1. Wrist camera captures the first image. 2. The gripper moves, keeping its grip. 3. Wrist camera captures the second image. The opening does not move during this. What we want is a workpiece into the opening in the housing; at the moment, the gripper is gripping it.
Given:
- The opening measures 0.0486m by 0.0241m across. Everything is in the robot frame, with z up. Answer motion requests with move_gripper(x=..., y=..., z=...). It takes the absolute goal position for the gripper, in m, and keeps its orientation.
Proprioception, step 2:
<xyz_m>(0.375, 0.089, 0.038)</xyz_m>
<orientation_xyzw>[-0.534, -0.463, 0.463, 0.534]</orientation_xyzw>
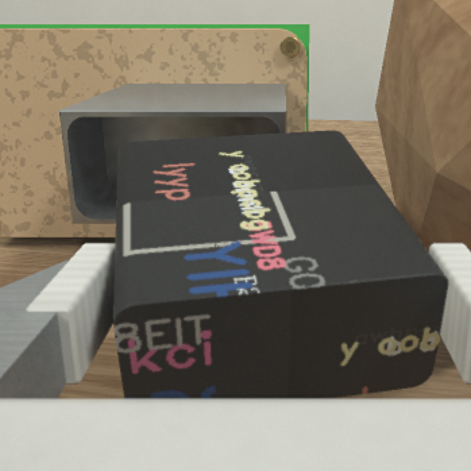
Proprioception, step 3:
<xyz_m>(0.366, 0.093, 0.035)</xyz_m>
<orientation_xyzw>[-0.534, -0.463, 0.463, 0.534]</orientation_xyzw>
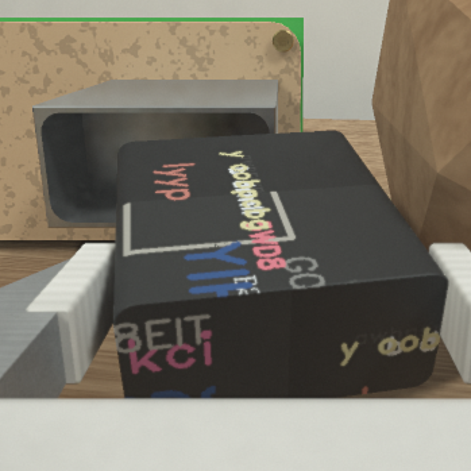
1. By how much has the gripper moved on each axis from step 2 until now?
(-0.009, 0.004, -0.003)
